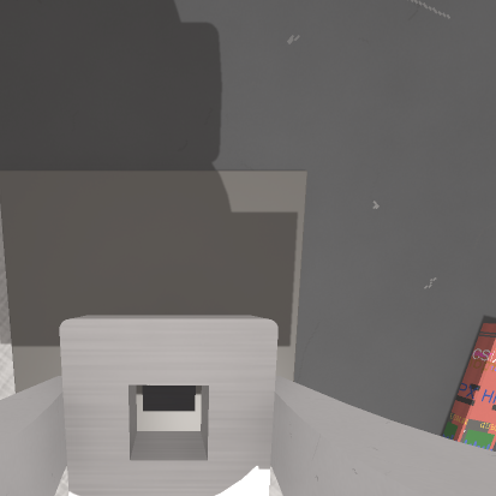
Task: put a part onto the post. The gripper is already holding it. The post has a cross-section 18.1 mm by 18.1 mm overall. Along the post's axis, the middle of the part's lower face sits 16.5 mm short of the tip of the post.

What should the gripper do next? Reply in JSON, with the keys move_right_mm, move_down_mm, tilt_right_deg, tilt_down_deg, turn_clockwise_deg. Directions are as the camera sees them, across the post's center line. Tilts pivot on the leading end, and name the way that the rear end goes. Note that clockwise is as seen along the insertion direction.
{"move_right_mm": 0.0, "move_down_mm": -0.1, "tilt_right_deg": 0, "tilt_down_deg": 0, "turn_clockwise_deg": 0}
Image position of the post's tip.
(169, 386)
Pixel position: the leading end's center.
(168, 400)
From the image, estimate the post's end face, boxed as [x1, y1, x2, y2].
[142, 359, 195, 411]
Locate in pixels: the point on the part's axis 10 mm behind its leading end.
(168, 412)
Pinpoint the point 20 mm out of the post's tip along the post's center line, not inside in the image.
(169, 404)
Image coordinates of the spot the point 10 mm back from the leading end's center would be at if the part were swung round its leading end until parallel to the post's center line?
(168, 412)
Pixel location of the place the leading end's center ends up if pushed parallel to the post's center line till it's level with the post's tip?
(168, 386)
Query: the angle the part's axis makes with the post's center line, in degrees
0°
